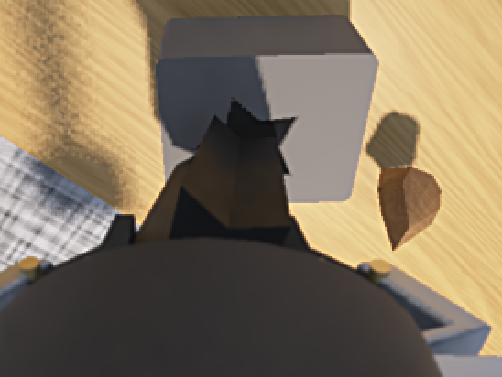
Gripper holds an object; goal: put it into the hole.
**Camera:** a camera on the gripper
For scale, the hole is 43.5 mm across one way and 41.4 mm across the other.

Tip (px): (229, 167)
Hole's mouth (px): (248, 148)
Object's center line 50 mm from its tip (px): (222, 208)
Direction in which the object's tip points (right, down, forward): [0.10, -0.39, 0.92]
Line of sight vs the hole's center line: 30°
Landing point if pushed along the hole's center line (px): (228, 153)
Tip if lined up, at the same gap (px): (250, 162)

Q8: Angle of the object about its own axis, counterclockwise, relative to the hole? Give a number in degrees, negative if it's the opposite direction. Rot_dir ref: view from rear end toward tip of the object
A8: -1

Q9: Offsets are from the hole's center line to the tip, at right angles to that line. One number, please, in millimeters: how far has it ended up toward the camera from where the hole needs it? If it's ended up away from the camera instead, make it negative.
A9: -1 mm

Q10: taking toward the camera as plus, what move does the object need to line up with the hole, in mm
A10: +1 mm

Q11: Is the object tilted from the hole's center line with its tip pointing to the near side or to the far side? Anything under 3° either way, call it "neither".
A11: Far side

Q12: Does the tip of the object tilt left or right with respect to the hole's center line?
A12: Right
